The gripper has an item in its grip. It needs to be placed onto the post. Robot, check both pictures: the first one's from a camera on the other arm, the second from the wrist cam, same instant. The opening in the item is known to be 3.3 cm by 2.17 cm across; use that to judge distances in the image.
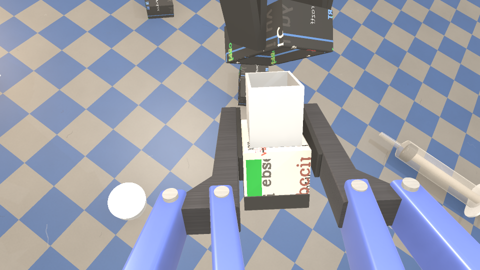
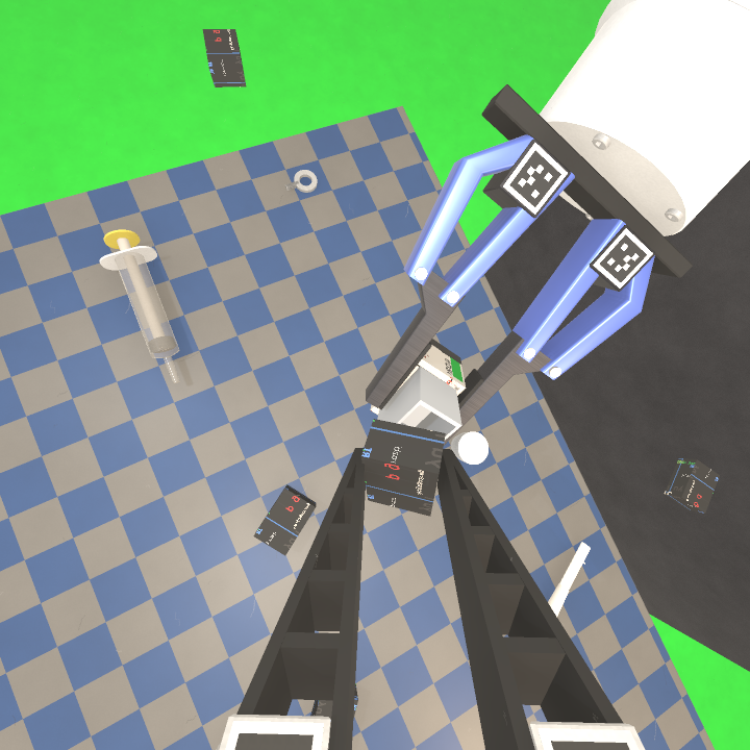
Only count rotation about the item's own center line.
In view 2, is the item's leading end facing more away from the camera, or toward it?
away
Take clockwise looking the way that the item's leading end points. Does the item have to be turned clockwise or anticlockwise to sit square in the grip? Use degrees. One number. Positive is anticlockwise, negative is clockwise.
-3
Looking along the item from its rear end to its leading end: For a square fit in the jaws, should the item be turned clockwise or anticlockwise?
clockwise
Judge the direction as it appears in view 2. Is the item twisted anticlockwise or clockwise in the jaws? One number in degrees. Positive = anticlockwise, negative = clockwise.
3
